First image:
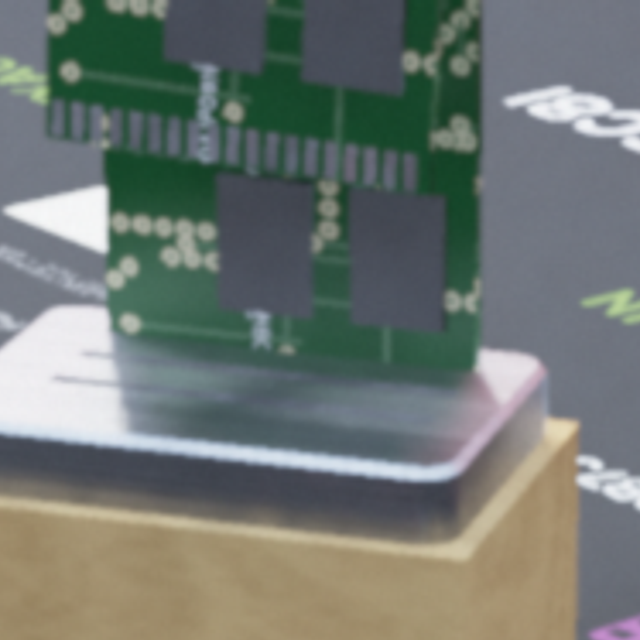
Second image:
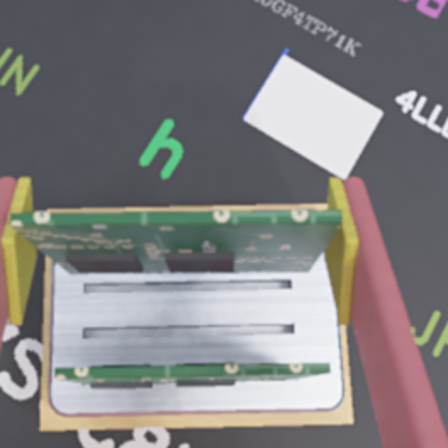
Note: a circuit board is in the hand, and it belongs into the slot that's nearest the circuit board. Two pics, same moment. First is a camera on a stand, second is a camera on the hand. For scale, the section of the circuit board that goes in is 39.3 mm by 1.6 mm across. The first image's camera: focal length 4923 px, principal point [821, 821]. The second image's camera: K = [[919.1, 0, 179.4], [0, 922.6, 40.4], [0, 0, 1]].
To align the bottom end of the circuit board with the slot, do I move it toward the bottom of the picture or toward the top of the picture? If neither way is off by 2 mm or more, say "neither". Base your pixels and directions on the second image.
neither
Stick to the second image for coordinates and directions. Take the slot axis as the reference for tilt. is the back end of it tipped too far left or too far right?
left
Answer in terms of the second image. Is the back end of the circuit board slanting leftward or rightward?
It slants leftward.
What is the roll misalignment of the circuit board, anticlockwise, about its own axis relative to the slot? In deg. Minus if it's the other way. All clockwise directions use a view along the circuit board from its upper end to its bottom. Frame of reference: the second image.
-1
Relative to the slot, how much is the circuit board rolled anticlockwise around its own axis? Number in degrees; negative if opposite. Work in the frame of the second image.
-1
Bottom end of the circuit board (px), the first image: [238, 165]
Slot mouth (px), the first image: [240, 398]
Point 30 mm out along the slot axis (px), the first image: [237, 104]
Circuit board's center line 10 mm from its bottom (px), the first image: [241, 65]
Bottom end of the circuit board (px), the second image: [188, 269]
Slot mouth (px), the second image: [187, 286]
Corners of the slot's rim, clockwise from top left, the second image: [82, 282], [292, 278], [292, 289], [82, 293]
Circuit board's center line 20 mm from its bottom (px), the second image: [184, 251]
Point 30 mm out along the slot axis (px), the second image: [189, 264]
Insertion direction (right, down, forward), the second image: [0.00, 0.36, 0.93]
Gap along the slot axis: 23.9 mm
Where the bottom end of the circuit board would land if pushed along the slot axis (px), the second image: [187, 286]
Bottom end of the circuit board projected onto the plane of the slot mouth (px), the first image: [241, 398]
